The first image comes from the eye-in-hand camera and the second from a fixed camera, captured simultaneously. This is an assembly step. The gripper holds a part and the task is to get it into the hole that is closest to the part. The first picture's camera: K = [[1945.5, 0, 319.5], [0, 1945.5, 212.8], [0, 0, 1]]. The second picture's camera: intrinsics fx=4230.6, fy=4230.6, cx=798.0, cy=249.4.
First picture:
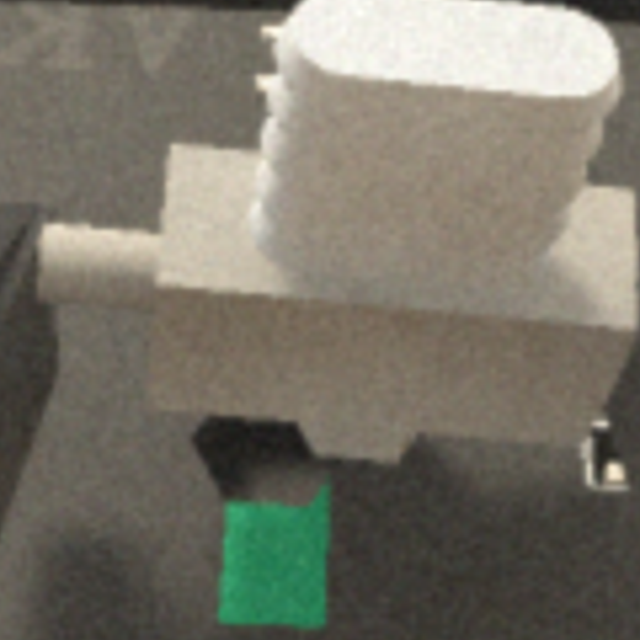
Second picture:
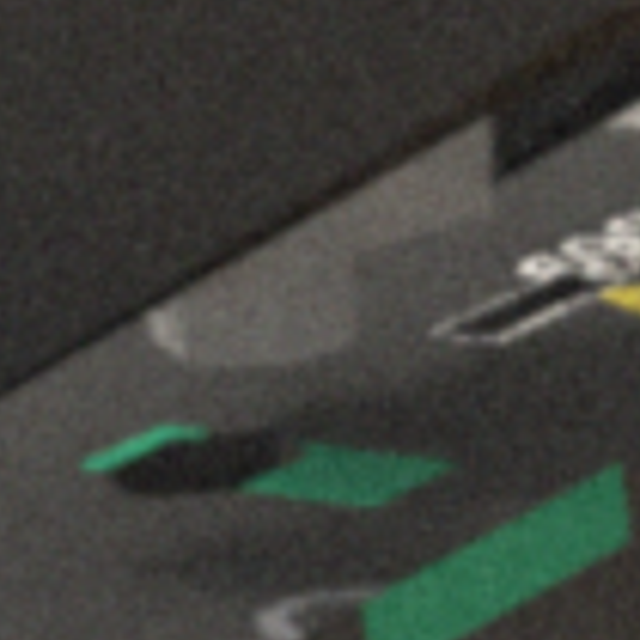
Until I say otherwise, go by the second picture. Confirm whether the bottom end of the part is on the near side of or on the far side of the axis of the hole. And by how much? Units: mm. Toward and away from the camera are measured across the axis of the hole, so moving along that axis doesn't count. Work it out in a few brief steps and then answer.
The second picture: lower end at [252, 343], hole at [205, 462]
The first picture: lower end at [357, 397], hole at [270, 442]
Let g be the gap along the axis, d the offset away from the second picture's camera, and s the offset to the right in the second picture
s ≈ 3.5 mm
In the second picture it looks 6.2 mm out along the axis: 0.95 g + 0.3 d = 6.2
In the first picture it looks 6.2 mm across the axis (right is positive): 0.76 d + 0.65 s = 6.2
Solving: g = 4.9 mm, d = 5.2 mm
Final answer: 5.2 mm to the far side
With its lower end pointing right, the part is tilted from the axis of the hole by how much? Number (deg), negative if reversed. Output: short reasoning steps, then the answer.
Lower end at [252, 343]
10 mm back along its center line: [249, 168]
If it were straight, that would be at [228, 171]
The difference has a component of 21.9 px right
At about 18.22 px/mm, that's 21.9 / 18.22 = 1.2 mm
Its back end leans asin(1.2 / 10) = 7° that way, so its lower end points left
Final answer: -7
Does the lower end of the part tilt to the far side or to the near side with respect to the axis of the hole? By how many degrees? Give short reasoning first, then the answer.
If it were straight, the part would be seen about 74° from end-on
It's seen about 75° from end-on
Its back end leans 75 - 74 = 1° to the far side, so its lower end points to the near side
Final answer: 1° to the near side
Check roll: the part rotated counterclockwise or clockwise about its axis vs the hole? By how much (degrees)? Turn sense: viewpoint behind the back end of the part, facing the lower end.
0°
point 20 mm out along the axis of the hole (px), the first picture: [270, 280]
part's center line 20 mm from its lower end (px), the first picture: [399, 246]
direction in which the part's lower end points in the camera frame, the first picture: [-0.11, 0.55, 0.83]
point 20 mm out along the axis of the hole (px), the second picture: [152, 111]
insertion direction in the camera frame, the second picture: [0.10, 0.96, 0.27]
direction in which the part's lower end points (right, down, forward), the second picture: [-0.01, 0.97, 0.23]
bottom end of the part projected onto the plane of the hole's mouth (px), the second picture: [264, 425]
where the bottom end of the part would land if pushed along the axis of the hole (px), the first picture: [355, 433]
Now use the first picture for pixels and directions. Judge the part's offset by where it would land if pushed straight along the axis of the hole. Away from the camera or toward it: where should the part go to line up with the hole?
Toward it
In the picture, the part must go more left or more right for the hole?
More left
